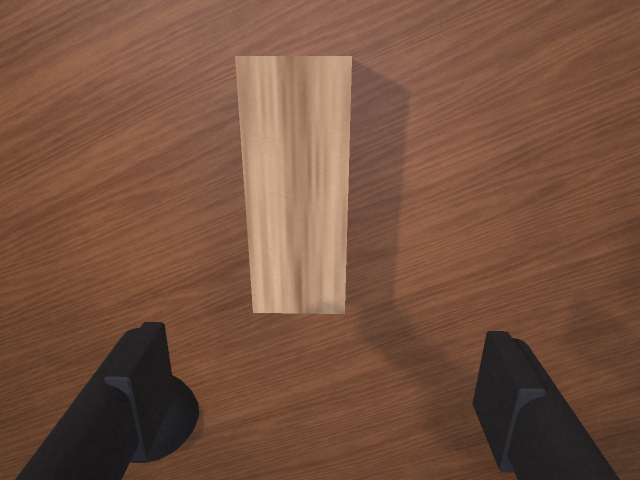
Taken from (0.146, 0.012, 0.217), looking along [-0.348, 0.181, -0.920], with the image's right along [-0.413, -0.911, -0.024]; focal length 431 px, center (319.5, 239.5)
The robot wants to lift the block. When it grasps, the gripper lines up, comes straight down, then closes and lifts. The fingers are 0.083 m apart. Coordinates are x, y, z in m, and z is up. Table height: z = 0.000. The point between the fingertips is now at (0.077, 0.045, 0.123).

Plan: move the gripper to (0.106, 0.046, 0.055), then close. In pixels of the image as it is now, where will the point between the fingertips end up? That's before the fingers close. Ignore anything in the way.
(292, 197)

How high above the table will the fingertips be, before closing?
0.055 m

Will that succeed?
No

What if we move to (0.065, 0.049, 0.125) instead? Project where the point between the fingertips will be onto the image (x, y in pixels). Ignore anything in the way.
(327, 404)
